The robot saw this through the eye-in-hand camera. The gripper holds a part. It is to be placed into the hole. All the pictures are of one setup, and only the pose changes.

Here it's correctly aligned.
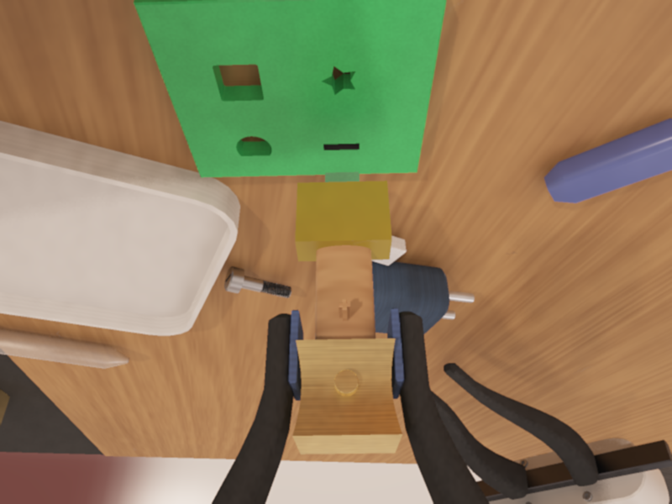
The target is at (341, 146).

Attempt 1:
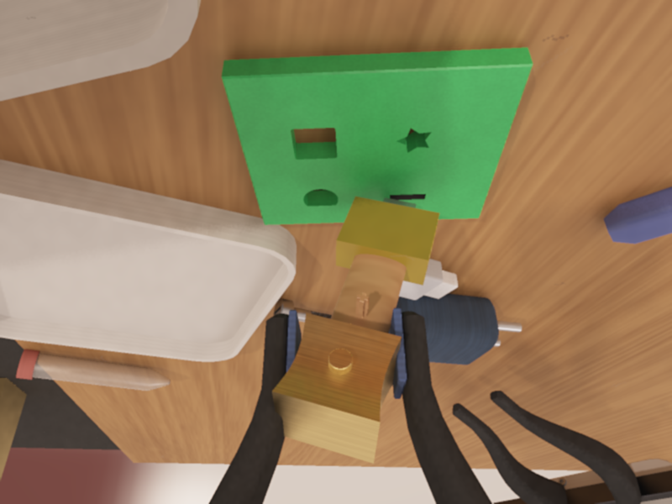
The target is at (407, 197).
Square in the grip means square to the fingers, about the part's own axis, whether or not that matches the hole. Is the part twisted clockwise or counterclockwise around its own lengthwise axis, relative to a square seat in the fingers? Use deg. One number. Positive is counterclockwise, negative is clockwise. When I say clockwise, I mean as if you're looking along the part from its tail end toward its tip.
-2
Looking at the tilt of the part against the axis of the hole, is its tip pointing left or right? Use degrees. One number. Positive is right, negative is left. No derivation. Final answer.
15
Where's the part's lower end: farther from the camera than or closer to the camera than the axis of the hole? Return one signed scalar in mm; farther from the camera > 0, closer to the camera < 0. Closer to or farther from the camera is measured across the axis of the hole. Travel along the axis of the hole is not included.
0.1
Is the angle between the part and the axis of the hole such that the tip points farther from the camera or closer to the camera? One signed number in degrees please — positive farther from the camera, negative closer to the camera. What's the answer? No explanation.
16
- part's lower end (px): (400, 202)
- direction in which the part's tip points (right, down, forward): [0.29, -0.68, 0.67]

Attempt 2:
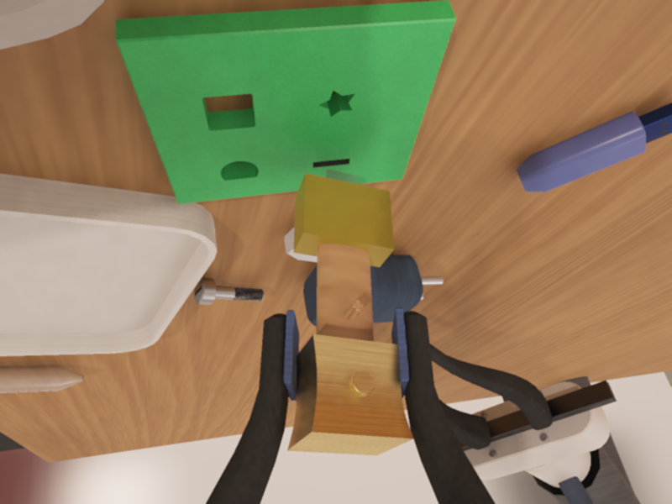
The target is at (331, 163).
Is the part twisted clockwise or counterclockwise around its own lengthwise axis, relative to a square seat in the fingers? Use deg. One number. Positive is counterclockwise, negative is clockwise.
-20
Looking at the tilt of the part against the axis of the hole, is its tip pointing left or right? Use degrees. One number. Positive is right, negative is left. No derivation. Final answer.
9
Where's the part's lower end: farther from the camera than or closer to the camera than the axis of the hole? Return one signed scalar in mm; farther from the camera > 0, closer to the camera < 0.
1.4
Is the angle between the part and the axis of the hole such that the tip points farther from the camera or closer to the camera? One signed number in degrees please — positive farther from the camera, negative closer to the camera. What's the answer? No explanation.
7
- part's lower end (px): (342, 174)
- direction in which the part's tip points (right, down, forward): [-0.01, -0.85, 0.53]

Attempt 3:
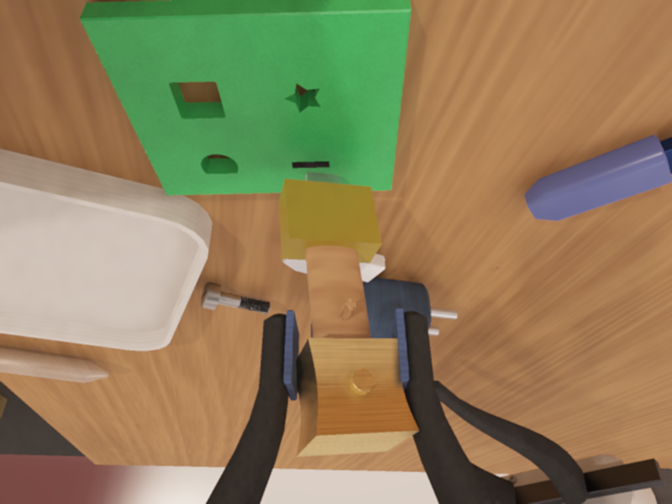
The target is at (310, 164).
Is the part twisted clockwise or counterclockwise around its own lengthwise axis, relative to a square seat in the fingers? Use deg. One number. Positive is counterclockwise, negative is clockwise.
-17
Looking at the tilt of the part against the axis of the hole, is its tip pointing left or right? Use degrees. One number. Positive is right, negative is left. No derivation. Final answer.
-6
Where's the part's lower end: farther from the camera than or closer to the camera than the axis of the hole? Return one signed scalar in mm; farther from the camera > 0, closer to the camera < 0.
1.8
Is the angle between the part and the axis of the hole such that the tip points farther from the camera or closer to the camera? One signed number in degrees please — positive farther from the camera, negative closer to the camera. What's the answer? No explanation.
0
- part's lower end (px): (322, 175)
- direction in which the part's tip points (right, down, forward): [-0.11, -0.84, 0.53]

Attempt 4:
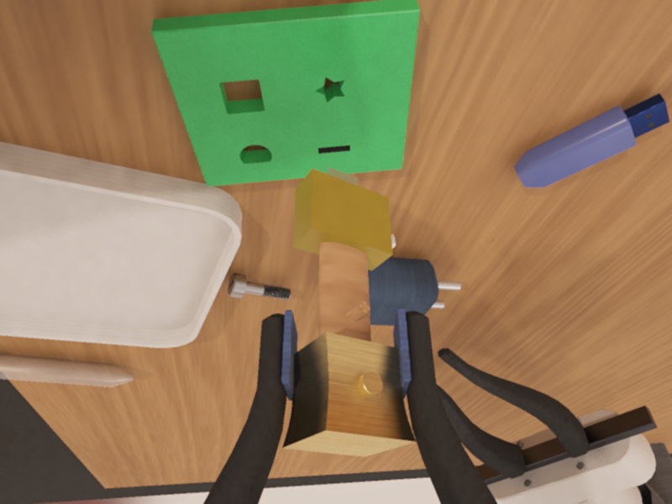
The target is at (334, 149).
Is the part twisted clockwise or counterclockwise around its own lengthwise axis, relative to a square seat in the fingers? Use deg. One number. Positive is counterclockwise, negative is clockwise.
-32
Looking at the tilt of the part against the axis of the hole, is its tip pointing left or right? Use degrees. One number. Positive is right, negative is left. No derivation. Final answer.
5
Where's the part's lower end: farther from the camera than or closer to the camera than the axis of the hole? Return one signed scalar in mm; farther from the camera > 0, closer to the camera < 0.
-13.0
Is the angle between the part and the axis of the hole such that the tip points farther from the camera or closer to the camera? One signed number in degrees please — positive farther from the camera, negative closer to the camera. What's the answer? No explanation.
-2
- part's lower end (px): (342, 174)
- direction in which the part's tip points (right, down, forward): [-0.01, -0.85, 0.53]

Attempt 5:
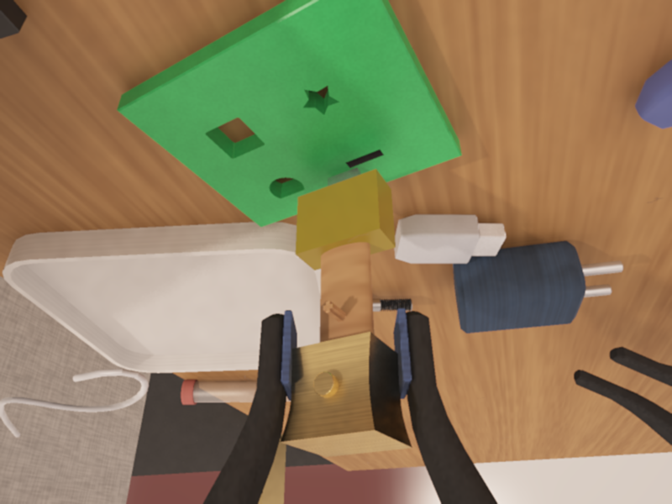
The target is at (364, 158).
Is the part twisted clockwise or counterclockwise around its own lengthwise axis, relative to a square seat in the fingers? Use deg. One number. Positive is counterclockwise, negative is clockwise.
28
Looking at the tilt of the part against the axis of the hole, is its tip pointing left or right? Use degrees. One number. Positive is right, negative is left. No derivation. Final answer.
0
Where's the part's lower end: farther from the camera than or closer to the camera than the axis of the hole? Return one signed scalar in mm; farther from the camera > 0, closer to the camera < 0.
5.2
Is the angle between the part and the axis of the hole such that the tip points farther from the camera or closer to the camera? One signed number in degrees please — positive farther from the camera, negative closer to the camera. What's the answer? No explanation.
0
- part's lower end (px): (343, 174)
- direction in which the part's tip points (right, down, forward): [0.00, -0.85, 0.53]
